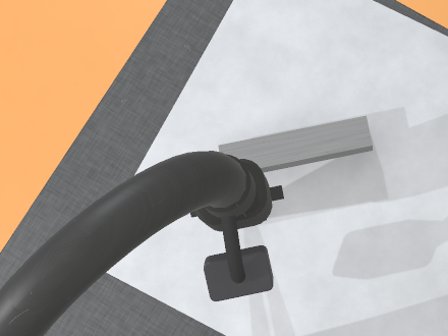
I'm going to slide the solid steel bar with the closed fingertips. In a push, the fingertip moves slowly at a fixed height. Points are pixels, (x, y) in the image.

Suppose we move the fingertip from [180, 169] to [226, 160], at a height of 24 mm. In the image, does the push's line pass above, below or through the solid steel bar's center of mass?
Through it

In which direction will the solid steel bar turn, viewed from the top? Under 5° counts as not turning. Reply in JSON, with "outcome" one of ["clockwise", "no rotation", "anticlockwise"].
{"outcome": "no rotation"}
